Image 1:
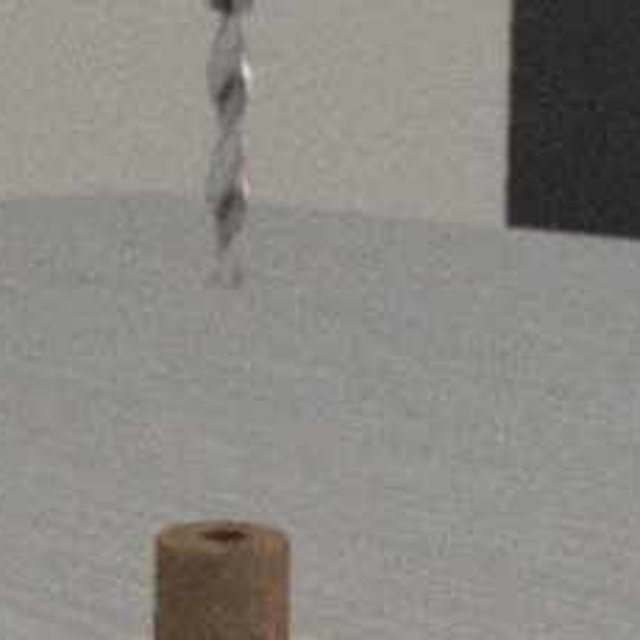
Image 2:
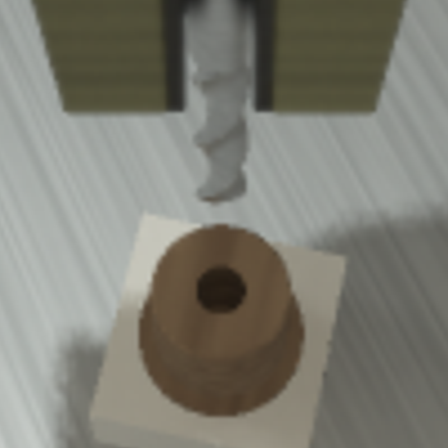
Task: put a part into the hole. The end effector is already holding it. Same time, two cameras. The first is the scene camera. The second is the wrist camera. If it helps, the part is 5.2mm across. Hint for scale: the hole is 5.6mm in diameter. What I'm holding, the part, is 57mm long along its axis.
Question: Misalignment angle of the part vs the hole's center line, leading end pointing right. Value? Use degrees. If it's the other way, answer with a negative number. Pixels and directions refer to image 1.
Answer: 0
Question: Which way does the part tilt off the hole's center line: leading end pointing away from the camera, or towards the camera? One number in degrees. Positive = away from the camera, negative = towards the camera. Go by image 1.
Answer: 0
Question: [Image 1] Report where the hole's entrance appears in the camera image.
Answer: (222, 536)
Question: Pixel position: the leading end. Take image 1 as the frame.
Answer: (226, 287)
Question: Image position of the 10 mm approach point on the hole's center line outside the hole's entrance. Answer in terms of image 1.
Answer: (223, 452)
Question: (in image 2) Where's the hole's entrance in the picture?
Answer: (220, 290)
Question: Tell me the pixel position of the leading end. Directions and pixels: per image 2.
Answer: (220, 191)
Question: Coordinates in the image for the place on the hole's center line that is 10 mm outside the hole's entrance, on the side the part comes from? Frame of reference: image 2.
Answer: (220, 260)
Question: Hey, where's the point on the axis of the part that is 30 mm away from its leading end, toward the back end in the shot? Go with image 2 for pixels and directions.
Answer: (219, 56)
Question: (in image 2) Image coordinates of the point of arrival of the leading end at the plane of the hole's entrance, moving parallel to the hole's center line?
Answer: (221, 289)
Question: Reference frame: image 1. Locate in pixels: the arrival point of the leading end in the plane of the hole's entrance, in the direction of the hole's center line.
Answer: (222, 536)
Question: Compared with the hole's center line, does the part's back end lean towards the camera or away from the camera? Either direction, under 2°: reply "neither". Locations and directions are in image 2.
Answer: neither
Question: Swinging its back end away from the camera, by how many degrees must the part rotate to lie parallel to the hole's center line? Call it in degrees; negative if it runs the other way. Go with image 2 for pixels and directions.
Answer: 0
